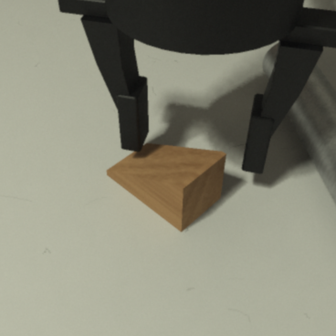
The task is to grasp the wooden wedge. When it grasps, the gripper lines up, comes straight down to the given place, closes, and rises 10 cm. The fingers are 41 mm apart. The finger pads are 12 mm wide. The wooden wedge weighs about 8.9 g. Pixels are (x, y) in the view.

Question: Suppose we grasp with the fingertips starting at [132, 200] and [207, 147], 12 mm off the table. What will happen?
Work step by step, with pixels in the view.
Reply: Way in: clear.
The fingers overlap it by 8 mm from their tips.
Width at the pads: 23 mm
Once gripped, the pads press on it head-on.
Weight: about 8.9 g
Center of mass: [172, 179], 0 mm horizontally from the middle of where it's gripped
The pads can hold that.
Answer: It's held firmly, and lifts cleanly.
